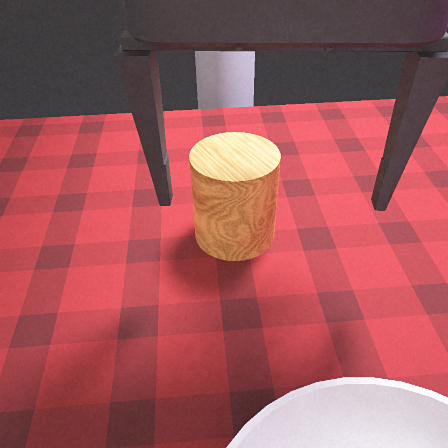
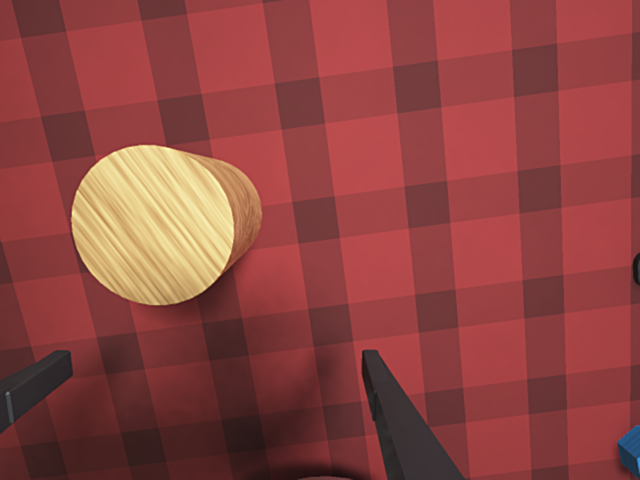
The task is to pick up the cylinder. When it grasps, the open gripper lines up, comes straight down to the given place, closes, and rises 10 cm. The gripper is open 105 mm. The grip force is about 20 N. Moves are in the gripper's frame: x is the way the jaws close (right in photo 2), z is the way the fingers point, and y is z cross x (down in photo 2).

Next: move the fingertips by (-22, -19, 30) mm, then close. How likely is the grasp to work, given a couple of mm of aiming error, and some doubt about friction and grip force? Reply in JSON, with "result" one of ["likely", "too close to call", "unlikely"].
{"result": "unlikely"}

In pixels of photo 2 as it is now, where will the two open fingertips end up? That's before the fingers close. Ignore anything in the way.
(65, 286) and (304, 286)

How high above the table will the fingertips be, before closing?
35 mm

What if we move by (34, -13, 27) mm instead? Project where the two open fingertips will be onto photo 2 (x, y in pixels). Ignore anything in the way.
(190, 302) and (431, 302)

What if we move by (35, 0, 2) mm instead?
(171, 359) and (453, 358)

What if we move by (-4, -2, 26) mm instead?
(104, 328) and (345, 328)

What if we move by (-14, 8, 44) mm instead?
(105, 332) and (320, 332)

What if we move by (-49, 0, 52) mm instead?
(44, 311) and (252, 311)

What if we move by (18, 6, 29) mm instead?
(159, 342) and (392, 342)
